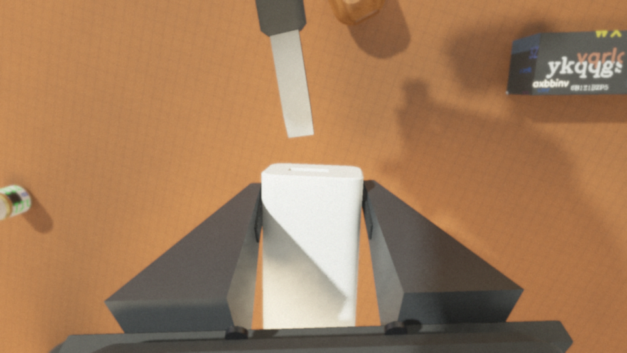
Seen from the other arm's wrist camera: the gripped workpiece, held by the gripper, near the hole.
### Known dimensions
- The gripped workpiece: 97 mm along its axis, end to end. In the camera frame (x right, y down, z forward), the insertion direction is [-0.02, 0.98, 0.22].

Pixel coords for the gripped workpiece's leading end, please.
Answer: (301, 135)

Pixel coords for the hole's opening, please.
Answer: (308, 169)

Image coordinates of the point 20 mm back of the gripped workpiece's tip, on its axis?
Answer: (292, 79)

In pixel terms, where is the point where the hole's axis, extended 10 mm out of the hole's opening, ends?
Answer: (309, 142)

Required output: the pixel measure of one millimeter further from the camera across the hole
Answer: 0.6

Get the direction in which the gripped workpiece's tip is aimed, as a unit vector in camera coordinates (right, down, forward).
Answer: [0.15, 0.97, 0.20]

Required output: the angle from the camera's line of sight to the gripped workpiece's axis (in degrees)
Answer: 85

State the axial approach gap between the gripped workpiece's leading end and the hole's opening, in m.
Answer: 0.0119

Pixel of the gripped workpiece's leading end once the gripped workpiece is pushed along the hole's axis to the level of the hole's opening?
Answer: (300, 167)

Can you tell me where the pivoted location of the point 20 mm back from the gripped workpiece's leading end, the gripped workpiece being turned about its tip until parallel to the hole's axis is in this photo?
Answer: (302, 79)

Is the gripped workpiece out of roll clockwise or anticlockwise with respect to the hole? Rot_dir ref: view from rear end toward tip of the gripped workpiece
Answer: clockwise

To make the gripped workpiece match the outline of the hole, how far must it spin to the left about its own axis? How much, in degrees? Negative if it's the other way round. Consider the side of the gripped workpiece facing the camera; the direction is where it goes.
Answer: -11

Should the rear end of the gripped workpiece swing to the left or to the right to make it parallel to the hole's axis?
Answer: right
